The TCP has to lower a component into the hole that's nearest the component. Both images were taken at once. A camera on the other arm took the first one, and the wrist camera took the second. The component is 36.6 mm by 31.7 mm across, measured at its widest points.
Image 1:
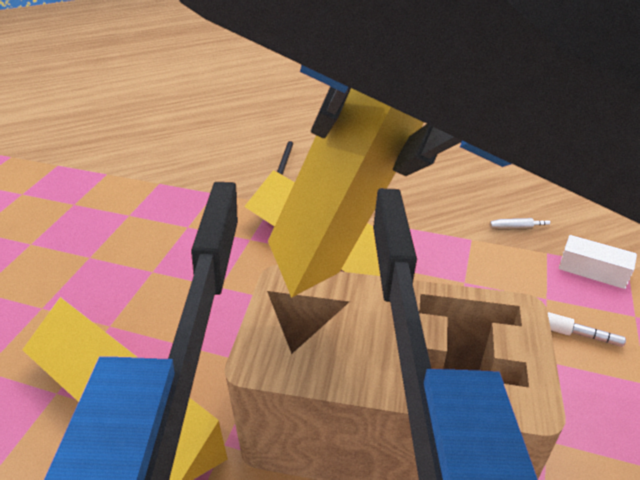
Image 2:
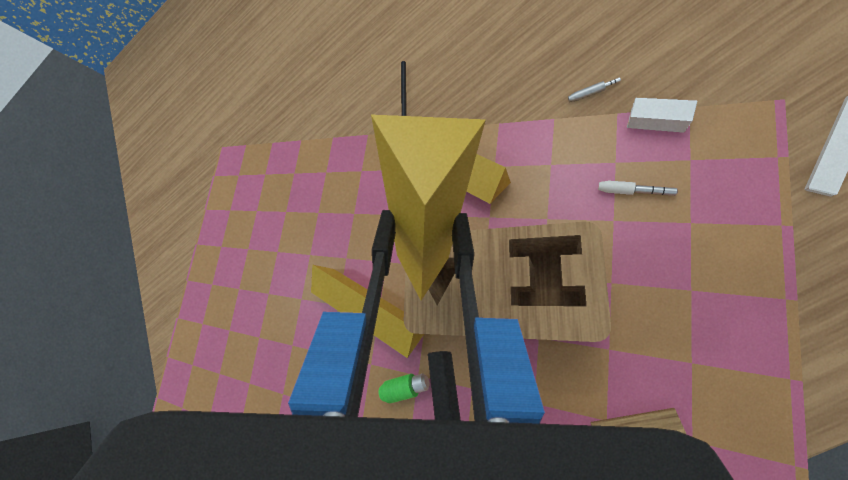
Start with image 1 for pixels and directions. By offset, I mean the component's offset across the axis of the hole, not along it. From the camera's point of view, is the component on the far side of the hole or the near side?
The near side

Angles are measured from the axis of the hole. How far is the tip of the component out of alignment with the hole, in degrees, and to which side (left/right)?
24 degrees, left

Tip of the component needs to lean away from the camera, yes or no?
Yes

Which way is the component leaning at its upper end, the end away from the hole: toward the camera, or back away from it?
Back away from it
